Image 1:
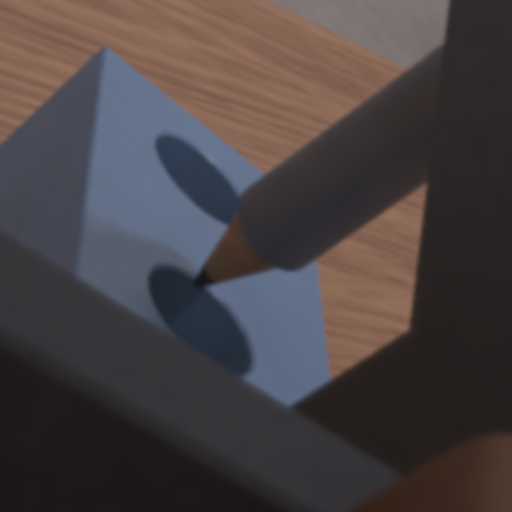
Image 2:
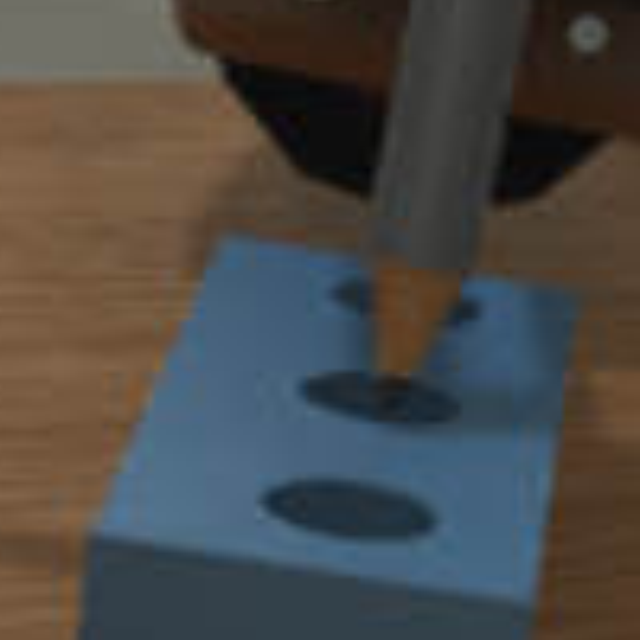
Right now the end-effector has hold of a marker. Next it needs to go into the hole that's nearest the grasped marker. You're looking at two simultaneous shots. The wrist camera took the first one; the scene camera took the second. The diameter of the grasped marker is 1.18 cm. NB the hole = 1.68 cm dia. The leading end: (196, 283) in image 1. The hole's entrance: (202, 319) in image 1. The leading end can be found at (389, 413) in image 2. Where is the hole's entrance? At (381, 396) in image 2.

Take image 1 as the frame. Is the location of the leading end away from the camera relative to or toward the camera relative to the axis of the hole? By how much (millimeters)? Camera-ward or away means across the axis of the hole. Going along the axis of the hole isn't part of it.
5.1 mm away
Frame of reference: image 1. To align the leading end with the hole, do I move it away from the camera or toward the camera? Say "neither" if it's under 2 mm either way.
Toward
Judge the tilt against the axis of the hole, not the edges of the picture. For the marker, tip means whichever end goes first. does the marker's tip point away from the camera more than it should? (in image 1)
yes
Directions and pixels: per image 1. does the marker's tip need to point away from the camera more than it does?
no
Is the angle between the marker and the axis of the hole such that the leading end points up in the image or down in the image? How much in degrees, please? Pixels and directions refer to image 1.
6° up
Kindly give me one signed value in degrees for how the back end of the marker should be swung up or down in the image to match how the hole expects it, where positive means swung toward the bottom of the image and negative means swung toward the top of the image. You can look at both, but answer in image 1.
-6°
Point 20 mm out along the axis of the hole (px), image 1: (321, 209)
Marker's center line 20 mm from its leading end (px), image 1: (304, 207)
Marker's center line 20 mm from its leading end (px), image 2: (426, 221)
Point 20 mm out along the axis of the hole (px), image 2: (407, 211)
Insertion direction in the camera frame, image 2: [-0.13, 0.93, 0.35]
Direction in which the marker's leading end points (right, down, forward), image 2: [-0.19, 0.98, 0.01]
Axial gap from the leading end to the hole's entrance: 0.4 mm
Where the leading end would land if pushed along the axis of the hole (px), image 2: (388, 416)
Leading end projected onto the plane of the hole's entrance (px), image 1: (194, 285)
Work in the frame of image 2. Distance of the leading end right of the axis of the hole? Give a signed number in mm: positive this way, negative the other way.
1.0
